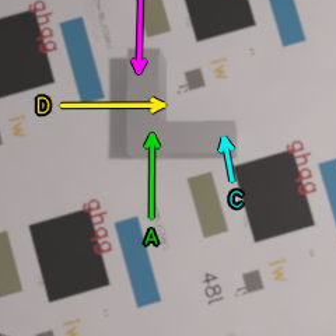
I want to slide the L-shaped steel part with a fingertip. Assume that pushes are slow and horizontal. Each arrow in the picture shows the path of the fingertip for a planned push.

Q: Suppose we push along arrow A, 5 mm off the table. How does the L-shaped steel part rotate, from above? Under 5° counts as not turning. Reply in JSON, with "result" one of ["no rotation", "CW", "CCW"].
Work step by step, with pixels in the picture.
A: The push goes from (151, 217) to (152, 135).
In the picture, it goes mostly up.
The center of mass is at (169, 119).
The push's line passes left of the center of mass.
Pushing up, left of the center of mass, turns it clockwise.
Answer: {"result": "CW"}
